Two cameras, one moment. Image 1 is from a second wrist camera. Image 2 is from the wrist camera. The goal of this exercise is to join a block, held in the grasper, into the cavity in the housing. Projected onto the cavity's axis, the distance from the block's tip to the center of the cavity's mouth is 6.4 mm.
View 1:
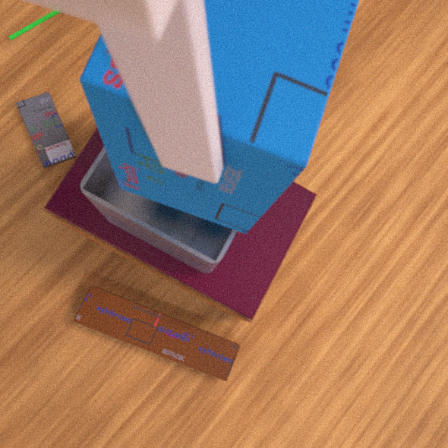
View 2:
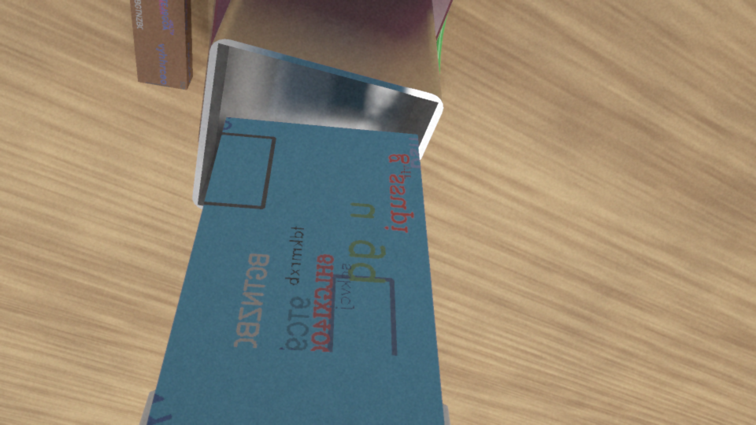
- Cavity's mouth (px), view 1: (187, 162)

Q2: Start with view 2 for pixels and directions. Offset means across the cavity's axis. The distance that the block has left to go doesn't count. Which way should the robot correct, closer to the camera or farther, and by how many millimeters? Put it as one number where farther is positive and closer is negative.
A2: -5 mm
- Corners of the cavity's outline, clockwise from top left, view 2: (218, 42), (439, 102), (376, 243), (197, 204)
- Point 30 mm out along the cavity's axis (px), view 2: (294, 247)

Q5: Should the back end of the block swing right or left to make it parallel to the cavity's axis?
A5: Left

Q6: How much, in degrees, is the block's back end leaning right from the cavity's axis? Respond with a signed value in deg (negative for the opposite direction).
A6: 2

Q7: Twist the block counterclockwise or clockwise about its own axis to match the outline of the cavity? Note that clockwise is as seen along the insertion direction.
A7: Clockwise

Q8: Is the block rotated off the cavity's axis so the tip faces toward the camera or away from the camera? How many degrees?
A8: Toward, 1 degree
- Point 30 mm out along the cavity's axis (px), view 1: (187, 132)
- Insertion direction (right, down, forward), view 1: [-0.16, 0.16, 0.97]
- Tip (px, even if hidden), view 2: (318, 192)
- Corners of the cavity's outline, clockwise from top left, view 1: (159, 69), (282, 139), (215, 261), (82, 188)
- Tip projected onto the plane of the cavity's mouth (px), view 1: (205, 159)

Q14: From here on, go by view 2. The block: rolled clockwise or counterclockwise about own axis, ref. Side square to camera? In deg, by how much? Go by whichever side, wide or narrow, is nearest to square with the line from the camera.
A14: 0 degrees
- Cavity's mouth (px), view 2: (308, 157)
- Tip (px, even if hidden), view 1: (205, 154)
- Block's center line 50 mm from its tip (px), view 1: (222, 82)
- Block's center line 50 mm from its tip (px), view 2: (304, 375)
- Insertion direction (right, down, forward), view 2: [0.02, -0.70, 0.71]
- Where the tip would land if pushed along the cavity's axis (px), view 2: (320, 175)

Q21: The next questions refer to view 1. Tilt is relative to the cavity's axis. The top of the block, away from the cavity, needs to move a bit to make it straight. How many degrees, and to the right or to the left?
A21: 2° to the left

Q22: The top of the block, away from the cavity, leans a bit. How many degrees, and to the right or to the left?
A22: 2° to the right
